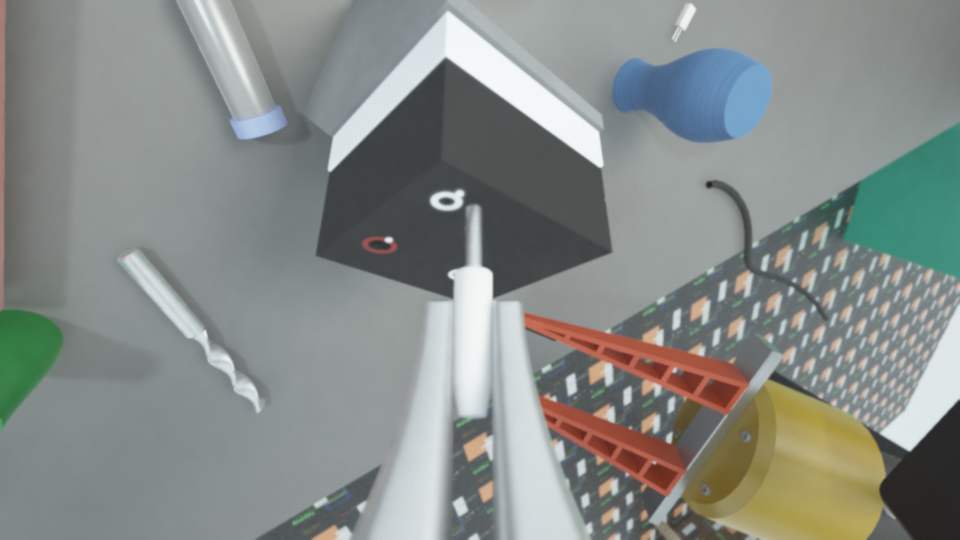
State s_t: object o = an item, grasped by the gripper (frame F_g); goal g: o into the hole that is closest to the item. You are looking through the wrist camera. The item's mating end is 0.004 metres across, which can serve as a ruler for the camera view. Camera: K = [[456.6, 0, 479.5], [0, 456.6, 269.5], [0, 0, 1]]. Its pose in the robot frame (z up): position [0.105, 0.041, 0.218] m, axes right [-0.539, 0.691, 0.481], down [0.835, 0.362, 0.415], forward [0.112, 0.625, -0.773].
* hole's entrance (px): x=446, y=201
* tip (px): x=473, y=207
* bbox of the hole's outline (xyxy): [437, 196, 455, 206]
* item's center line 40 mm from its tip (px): x=472, y=371
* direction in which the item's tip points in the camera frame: [0.00, -0.91, 0.42]
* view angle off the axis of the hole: 57°
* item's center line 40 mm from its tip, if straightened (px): x=472, y=371
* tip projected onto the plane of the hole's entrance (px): x=473, y=200
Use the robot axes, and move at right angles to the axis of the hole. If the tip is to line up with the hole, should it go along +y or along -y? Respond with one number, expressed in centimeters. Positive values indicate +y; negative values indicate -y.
-0.4
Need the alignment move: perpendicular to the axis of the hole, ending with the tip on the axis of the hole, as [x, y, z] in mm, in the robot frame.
[3.7, -4.4, -3.4]
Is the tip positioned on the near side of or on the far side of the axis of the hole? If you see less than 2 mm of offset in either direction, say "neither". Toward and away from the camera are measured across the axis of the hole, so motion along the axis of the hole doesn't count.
neither
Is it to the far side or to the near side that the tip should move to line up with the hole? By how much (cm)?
far side, 0.1 cm
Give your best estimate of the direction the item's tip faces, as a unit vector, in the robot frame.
[-0.71, -0.07, -0.70]
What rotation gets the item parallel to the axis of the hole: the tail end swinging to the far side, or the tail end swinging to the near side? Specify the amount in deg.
0°
